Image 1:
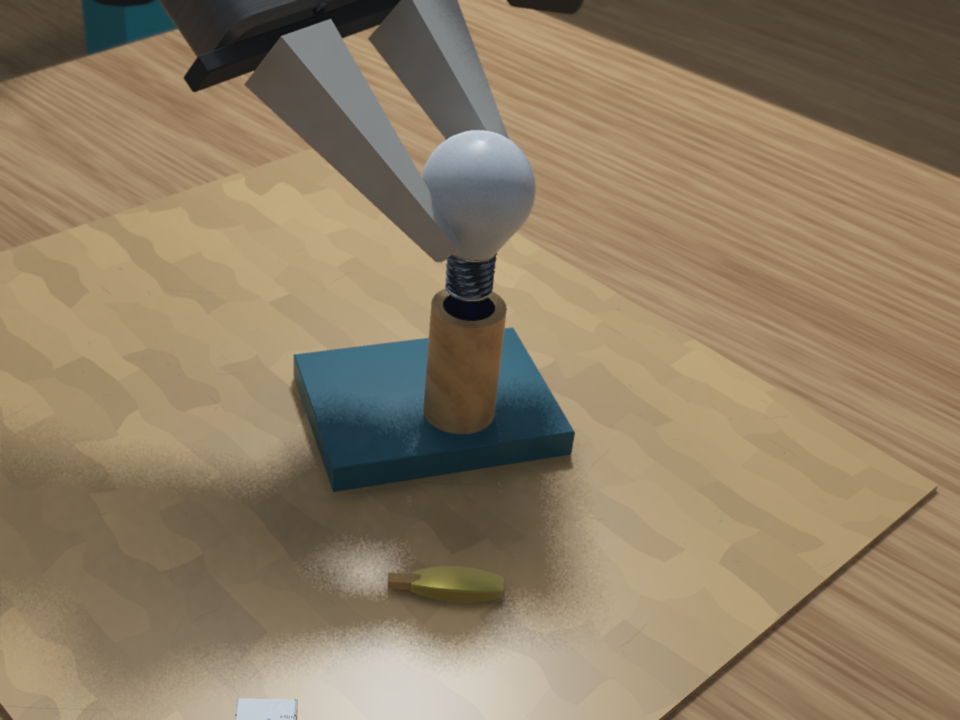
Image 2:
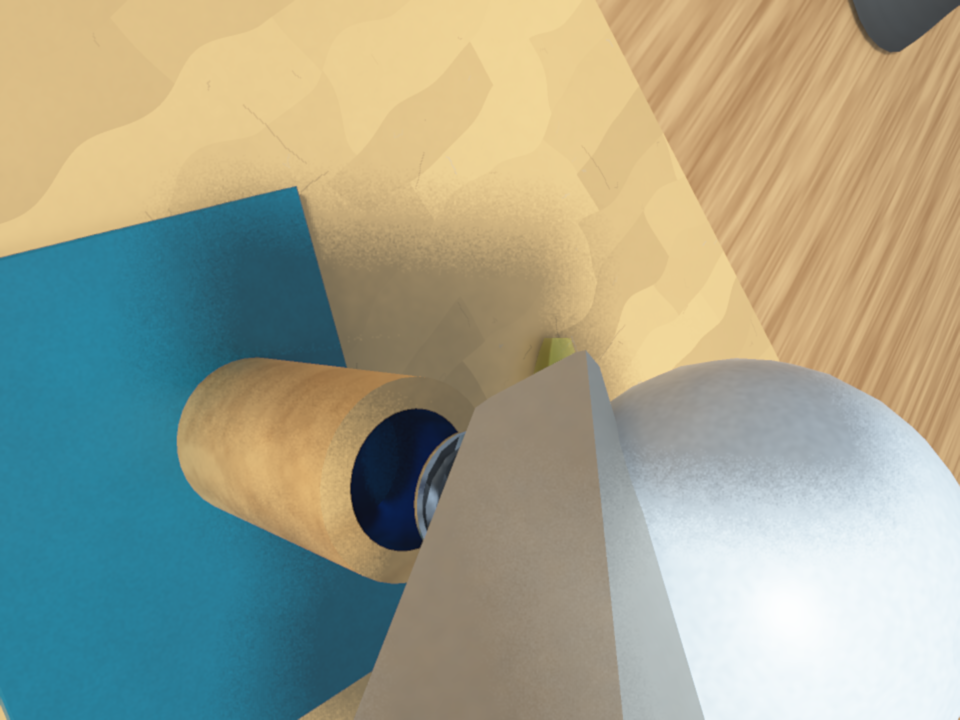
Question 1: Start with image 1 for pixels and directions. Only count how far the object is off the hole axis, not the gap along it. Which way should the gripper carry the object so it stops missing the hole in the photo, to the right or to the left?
It should carry it to the right.

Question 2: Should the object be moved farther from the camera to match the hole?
Yes

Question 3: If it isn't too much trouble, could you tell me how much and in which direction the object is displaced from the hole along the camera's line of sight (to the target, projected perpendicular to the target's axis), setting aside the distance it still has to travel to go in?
2 mm toward the camera

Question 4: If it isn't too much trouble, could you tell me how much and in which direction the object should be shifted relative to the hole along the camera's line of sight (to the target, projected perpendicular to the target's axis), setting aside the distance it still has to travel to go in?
2 mm away from the camera
